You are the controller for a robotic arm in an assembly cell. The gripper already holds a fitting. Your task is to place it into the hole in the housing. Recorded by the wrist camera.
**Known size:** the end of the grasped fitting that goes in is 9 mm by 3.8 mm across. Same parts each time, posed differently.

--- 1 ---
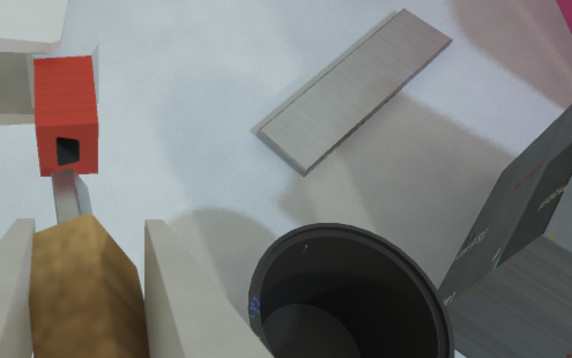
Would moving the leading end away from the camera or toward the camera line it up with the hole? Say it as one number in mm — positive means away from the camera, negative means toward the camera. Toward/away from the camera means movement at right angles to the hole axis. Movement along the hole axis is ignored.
-2.0
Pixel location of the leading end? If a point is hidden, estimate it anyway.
(70,181)

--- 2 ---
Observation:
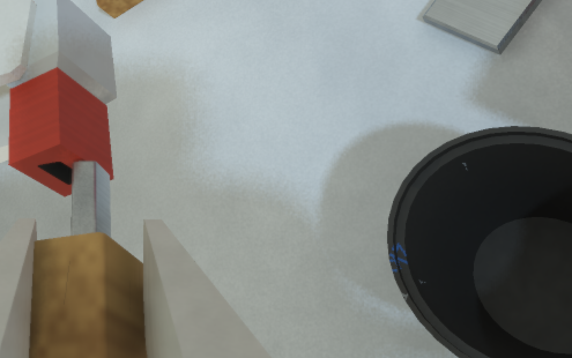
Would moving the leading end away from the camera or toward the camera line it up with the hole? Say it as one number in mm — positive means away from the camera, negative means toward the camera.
1.2
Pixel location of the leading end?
(92,169)

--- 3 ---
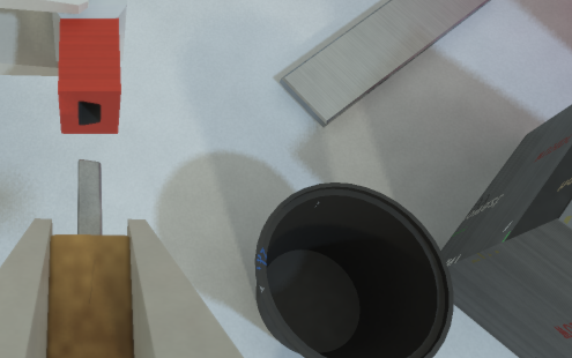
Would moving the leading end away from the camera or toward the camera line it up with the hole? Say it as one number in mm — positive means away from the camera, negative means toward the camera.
0.0
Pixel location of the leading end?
(89,169)

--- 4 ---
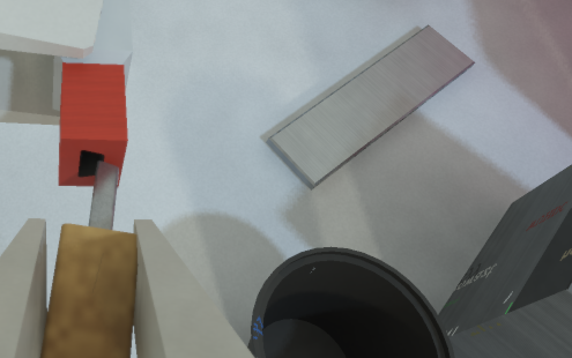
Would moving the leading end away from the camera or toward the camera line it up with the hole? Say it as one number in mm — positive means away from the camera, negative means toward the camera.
-2.8
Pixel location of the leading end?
(106,174)

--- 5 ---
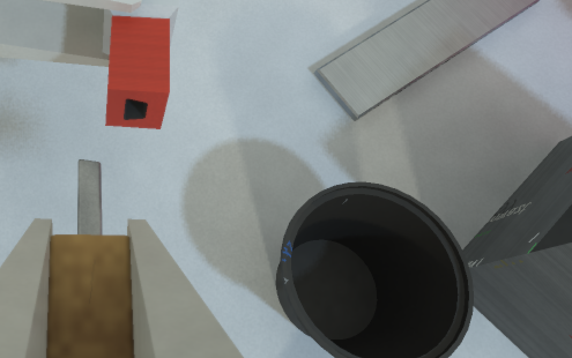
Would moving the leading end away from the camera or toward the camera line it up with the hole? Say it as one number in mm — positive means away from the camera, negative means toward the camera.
3.9
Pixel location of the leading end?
(89,169)
